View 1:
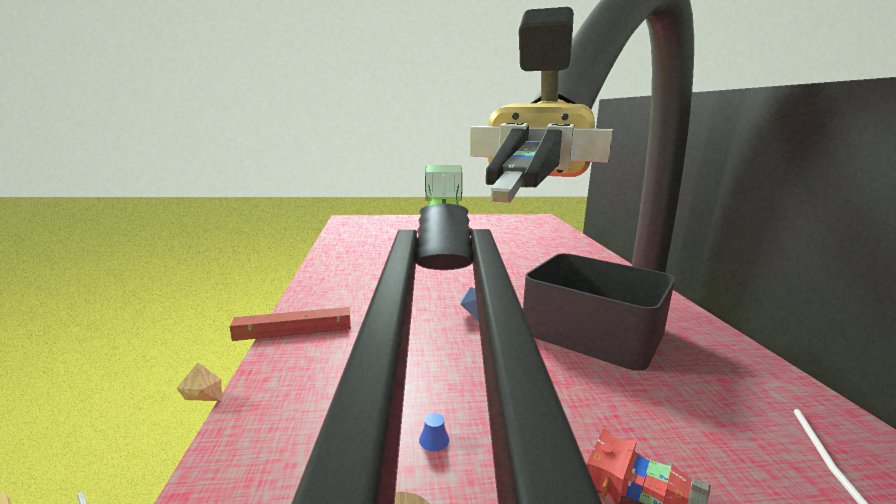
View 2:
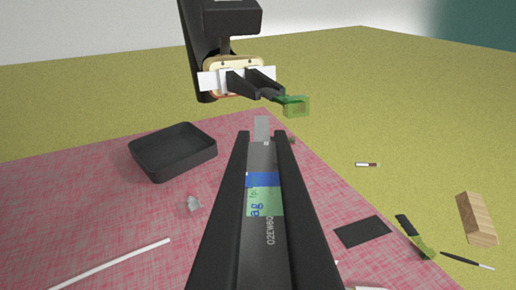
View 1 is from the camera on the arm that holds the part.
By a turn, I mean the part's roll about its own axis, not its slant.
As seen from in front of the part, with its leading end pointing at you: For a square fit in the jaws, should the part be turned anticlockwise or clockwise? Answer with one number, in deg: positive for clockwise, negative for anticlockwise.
0.0
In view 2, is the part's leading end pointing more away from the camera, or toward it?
Toward
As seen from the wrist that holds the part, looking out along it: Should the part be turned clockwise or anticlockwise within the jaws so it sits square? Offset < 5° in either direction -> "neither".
neither
